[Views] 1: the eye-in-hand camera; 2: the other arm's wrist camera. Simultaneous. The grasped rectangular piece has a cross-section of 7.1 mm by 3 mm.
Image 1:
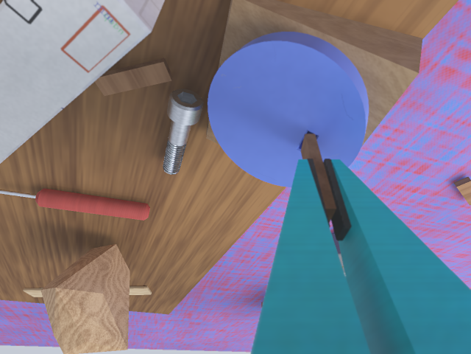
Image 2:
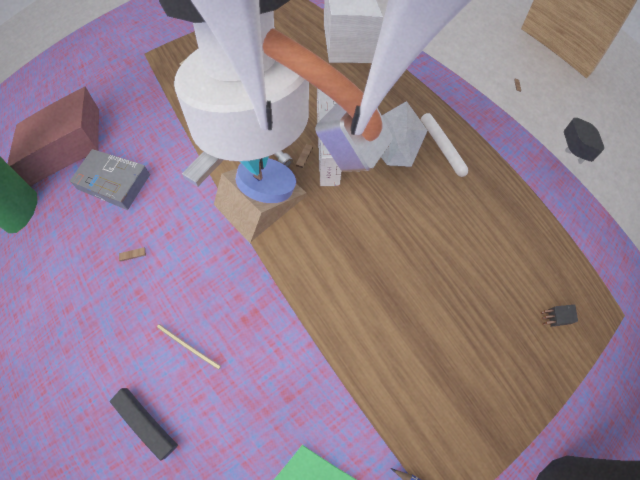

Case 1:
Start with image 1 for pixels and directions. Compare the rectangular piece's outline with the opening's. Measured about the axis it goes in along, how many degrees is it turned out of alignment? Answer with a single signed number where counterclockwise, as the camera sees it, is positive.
+13 degrees
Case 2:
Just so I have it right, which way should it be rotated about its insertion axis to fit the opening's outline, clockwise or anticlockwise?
Clockwise
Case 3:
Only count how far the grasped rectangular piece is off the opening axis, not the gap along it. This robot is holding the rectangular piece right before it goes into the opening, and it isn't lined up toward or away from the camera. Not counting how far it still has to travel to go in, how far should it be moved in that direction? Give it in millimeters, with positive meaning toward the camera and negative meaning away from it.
-0.8 mm
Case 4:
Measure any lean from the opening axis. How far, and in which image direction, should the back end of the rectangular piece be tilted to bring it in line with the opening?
25° to the left
